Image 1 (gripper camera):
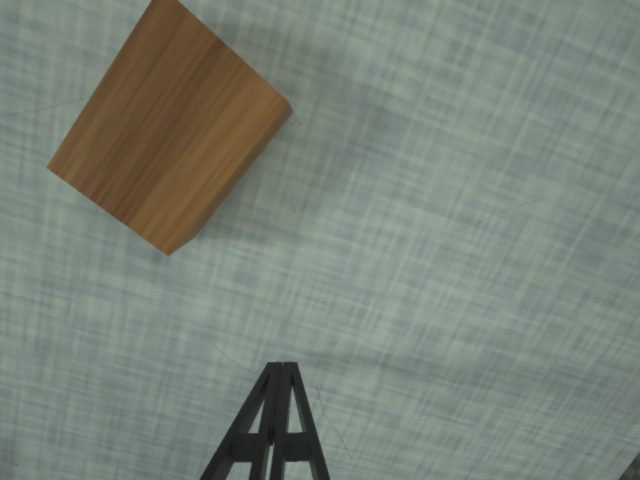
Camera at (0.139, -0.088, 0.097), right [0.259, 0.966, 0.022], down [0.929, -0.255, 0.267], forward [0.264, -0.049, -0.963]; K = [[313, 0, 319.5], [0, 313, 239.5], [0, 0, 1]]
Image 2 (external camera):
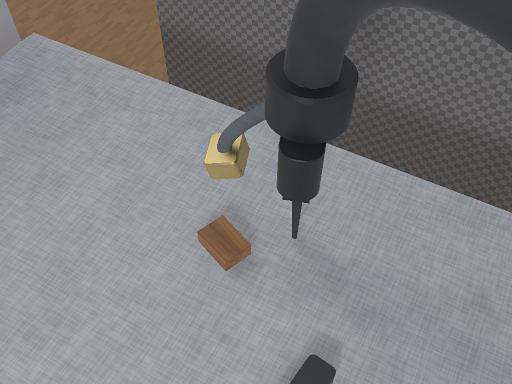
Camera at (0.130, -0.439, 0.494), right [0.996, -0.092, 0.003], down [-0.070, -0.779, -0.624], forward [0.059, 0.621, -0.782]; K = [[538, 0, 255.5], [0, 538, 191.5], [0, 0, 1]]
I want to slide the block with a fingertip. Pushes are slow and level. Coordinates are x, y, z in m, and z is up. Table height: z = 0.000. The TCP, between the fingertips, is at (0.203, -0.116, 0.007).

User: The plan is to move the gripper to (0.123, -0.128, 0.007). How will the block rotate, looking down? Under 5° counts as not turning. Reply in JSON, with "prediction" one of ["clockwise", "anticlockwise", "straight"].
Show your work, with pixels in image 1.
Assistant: The push goes from (282, 368) to (153, 134).
In image 1, it goes mostly up.
The center of mass is at (181, 137).
The push's line passes left of the center of mass.
Pushing up, left of the center of mass, turns it clockwise.
Answer: {"prediction": "clockwise"}

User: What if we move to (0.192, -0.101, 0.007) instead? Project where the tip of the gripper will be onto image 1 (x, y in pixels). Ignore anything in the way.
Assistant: (318, 330)
